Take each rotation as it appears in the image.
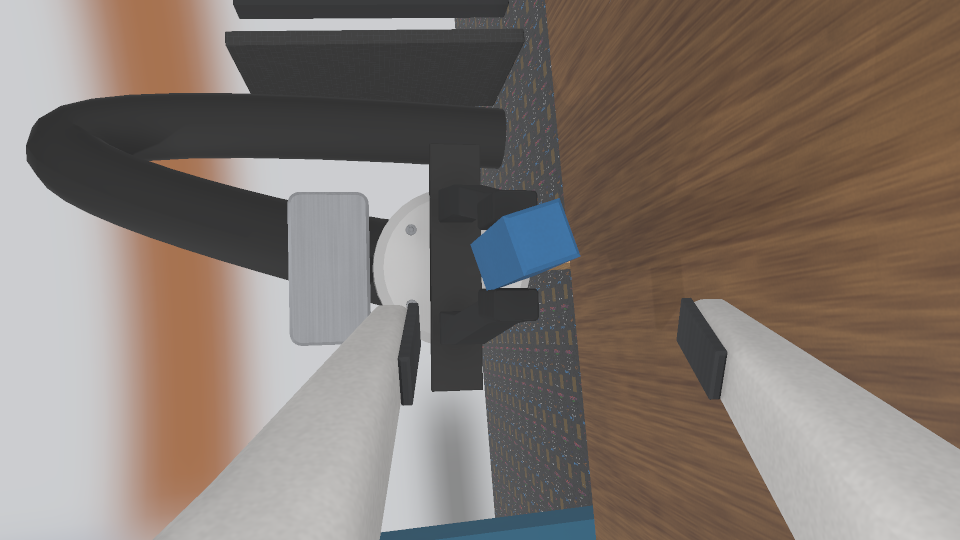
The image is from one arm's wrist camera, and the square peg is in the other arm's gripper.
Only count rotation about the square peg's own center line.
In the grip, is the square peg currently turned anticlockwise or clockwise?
anticlockwise

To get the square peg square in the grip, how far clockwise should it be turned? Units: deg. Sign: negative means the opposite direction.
18
